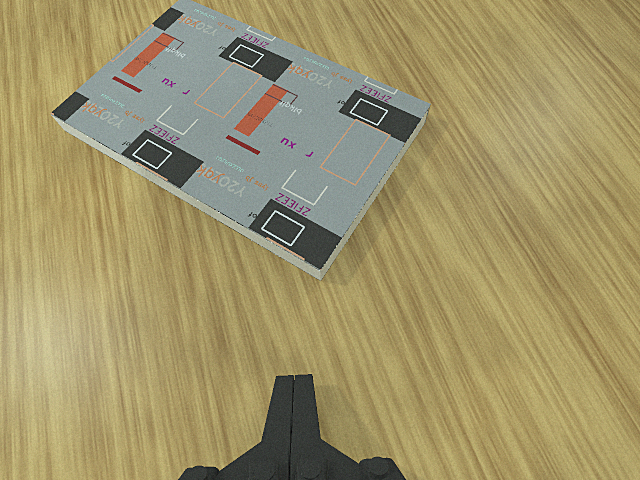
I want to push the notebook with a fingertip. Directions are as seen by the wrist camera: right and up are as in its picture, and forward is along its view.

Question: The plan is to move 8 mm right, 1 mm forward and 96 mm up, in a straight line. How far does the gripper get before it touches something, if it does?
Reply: All the way

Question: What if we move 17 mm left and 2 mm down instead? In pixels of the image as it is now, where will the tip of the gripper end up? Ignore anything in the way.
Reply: (237, 393)

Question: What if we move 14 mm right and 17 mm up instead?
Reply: (340, 332)

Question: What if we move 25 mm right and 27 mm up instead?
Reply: (378, 298)
